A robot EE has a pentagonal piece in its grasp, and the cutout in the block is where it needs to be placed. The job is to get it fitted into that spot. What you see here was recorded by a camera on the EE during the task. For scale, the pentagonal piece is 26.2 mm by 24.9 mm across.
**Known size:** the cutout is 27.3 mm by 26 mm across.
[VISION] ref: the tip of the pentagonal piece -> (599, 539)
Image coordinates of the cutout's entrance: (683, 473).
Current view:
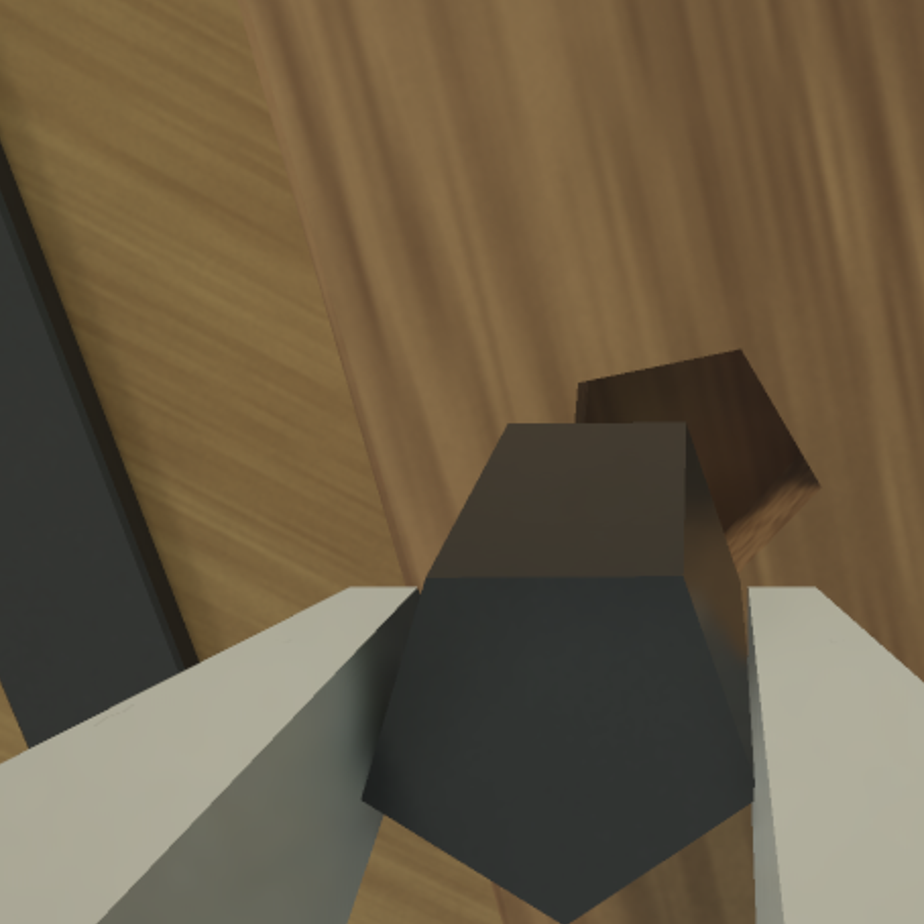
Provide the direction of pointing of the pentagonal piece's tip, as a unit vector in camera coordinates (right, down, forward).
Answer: [-0.02, -0.24, 0.97]
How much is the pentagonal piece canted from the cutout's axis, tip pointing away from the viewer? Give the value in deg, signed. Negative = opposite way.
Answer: 1
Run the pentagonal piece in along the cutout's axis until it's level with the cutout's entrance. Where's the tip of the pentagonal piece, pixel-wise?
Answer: (611, 488)
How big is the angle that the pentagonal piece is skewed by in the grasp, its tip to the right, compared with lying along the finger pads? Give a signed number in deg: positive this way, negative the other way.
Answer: -1
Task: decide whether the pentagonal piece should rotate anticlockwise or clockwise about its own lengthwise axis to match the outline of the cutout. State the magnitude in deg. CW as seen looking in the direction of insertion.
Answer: 12° anticlockwise
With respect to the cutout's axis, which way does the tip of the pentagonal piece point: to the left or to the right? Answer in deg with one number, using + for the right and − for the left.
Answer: 0
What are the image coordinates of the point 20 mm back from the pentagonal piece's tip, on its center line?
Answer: (583, 621)
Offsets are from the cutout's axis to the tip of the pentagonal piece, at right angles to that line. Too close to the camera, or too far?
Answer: Too far.
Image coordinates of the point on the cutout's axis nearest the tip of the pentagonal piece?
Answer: (680, 522)
